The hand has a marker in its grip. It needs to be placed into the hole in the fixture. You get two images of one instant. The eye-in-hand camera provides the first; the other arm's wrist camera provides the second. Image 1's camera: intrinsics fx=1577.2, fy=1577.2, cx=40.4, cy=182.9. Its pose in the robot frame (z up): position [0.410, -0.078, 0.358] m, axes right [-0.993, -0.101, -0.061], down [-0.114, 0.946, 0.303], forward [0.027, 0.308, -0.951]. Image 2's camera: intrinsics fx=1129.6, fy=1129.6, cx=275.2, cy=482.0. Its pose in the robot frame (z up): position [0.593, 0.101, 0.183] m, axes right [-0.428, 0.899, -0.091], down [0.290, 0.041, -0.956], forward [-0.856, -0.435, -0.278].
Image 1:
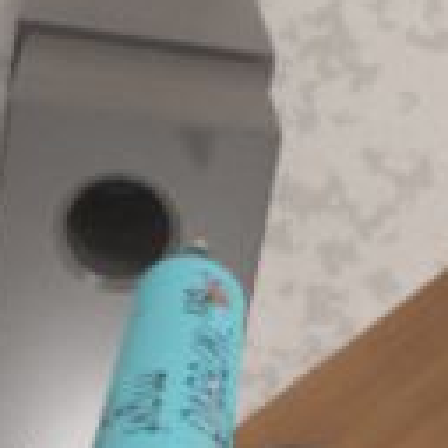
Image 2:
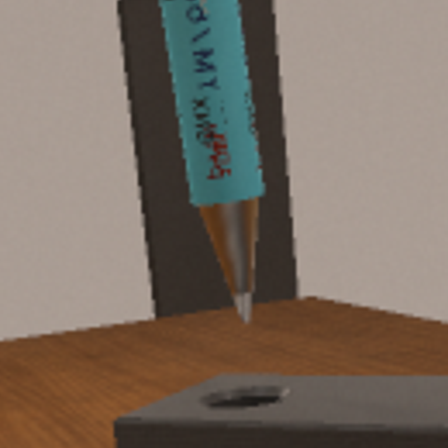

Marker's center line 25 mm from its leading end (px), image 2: (227, 195)
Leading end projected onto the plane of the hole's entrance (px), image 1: (196, 215)
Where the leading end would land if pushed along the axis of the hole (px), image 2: (252, 384)
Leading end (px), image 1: (200, 245)
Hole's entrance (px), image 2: (245, 397)
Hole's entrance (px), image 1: (117, 232)
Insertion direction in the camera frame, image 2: [0.09, 0.96, 0.28]
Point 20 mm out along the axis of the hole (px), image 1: (115, 281)
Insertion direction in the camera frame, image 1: [0.06, -0.30, 0.95]
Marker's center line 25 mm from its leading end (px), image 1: (188, 310)
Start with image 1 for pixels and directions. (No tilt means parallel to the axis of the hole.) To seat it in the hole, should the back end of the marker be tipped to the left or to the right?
right
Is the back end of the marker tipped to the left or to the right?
left
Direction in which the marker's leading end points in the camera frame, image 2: [0.13, 0.92, 0.36]
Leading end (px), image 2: (246, 322)
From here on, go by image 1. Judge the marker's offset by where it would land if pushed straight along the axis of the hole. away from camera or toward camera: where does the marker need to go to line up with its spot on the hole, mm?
away from camera, 2.4 mm
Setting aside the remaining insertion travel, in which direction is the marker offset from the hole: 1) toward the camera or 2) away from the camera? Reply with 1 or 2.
1
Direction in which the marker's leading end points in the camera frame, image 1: [0.15, -0.29, 0.95]
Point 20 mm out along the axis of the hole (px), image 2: (235, 293)
